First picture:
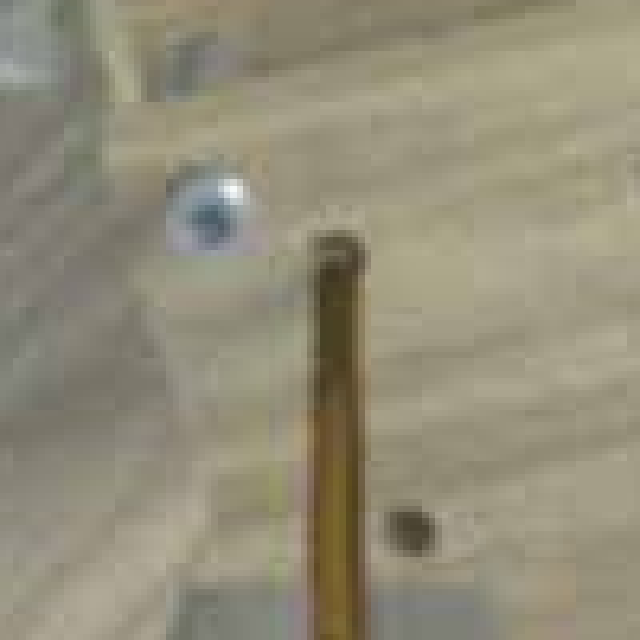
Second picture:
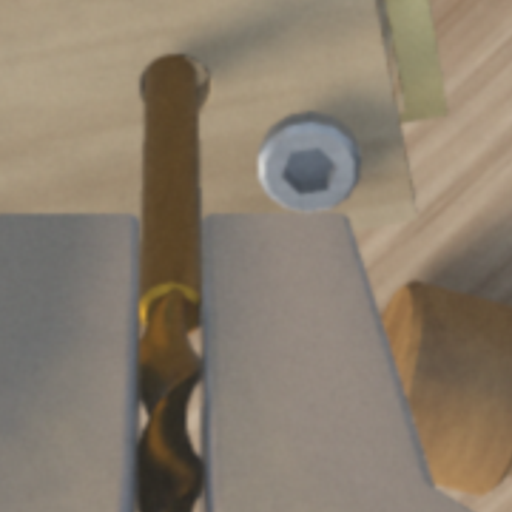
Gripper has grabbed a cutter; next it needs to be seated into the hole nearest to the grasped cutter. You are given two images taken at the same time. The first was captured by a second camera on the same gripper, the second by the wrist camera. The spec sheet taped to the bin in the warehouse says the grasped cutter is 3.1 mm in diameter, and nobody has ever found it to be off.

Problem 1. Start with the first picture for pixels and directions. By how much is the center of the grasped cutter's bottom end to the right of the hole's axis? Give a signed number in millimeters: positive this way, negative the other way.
+0.2
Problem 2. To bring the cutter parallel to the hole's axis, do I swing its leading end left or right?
left
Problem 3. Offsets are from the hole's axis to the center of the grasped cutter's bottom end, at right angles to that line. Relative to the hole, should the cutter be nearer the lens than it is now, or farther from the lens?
Nearer
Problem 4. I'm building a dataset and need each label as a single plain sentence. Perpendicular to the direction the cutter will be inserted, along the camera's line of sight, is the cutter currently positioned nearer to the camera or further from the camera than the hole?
It is positioned further from the camera.
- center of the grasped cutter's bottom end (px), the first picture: (337, 274)
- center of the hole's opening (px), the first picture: (333, 260)
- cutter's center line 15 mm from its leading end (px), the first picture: (336, 482)
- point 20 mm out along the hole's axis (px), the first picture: (352, 542)
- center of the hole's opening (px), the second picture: (176, 87)
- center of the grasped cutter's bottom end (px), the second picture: (171, 76)
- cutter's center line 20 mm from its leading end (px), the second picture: (171, 251)
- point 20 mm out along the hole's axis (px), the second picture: (153, 269)
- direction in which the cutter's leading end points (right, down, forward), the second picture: [0.00, -0.48, 0.88]
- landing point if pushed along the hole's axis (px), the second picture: (171, 74)
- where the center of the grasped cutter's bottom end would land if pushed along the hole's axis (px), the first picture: (337, 271)
